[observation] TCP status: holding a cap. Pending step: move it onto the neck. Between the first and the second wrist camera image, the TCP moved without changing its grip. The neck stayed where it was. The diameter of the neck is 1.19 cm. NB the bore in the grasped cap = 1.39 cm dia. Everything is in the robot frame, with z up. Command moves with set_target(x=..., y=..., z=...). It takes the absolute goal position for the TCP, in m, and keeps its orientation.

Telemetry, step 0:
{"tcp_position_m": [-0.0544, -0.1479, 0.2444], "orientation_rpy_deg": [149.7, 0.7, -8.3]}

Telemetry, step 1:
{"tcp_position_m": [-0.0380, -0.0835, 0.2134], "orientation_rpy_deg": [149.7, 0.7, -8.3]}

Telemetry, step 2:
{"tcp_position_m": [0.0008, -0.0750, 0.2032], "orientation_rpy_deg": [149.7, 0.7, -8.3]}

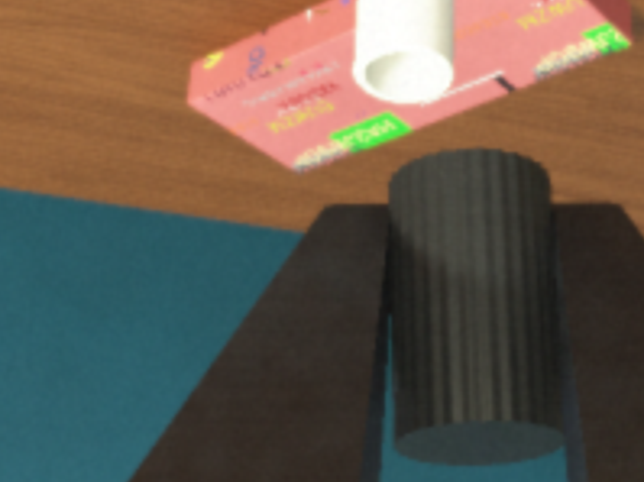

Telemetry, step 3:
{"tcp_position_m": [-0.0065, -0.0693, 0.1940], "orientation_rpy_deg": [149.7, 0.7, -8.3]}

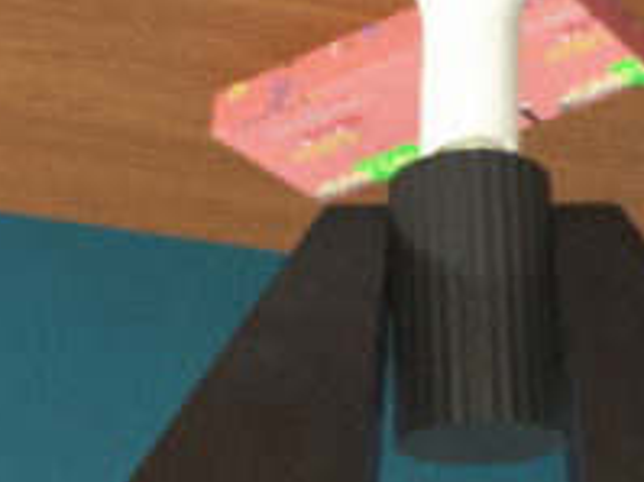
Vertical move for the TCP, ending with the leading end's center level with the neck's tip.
set_target(x=-0.0065, y=-0.0693, z=0.1889)
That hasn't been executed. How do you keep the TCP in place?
set_target(x=-0.0065, y=-0.0693, z=0.1940)
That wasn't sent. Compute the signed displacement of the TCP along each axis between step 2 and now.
[-0.0073, 0.0057, -0.0092]
